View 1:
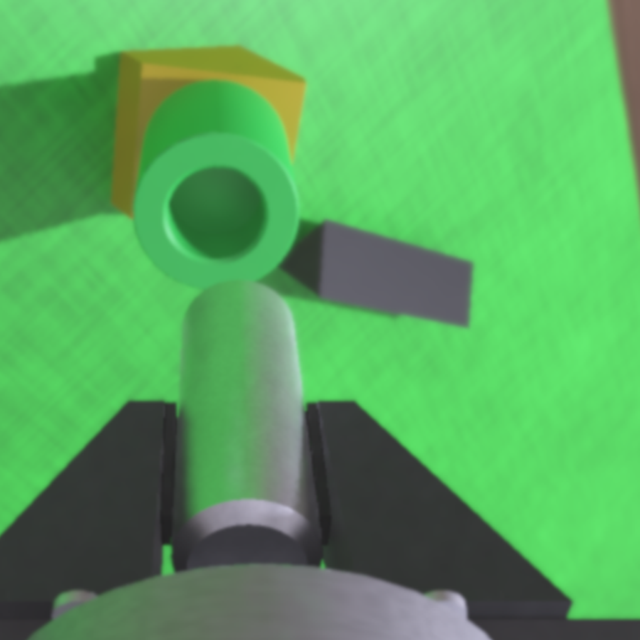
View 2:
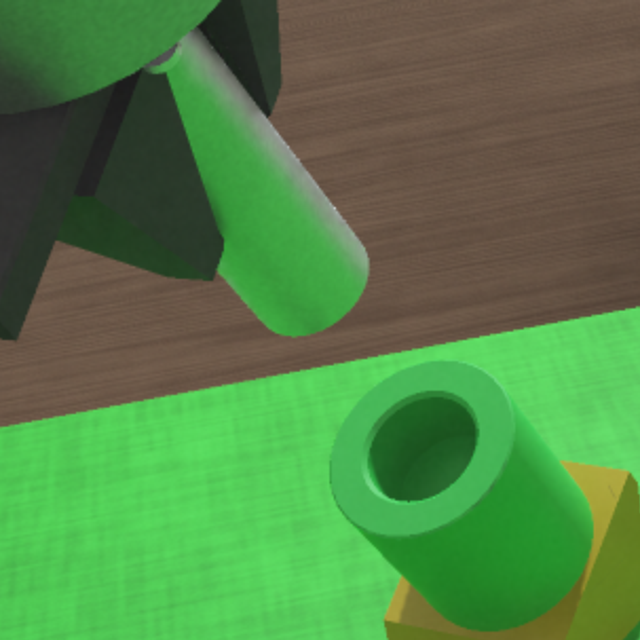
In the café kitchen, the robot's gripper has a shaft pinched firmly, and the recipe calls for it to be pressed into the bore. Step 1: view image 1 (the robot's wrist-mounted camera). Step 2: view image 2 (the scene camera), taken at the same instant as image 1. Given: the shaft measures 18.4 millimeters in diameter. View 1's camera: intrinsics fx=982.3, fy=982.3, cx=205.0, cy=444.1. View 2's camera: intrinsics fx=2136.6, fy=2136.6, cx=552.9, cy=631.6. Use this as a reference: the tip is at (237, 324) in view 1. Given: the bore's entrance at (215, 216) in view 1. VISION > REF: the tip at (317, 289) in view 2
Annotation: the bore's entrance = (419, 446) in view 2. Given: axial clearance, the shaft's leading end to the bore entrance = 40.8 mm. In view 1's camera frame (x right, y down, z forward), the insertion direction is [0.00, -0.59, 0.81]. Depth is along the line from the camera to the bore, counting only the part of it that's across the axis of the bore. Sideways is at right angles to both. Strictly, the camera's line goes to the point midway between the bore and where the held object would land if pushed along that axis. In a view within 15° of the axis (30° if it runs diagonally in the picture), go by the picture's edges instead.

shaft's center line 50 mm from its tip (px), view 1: (245, 525)
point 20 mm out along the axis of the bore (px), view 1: (216, 259)
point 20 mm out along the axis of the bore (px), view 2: (364, 382)
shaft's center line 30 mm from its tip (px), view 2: (217, 166)
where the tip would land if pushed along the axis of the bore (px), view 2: (434, 428)
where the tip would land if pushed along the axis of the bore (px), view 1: (232, 224)
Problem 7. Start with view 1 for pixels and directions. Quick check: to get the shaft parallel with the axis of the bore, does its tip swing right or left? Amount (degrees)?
0°
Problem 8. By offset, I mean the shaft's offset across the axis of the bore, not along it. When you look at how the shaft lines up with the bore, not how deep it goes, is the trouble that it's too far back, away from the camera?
Yes
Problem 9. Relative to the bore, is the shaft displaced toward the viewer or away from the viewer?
Away from the viewer
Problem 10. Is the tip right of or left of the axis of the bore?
right
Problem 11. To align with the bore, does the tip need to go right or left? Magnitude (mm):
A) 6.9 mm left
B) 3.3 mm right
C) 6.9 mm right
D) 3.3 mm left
D
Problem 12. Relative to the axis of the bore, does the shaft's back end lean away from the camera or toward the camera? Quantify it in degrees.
away, 1°
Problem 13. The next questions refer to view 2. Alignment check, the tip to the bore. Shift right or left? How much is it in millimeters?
left, 3.7 mm
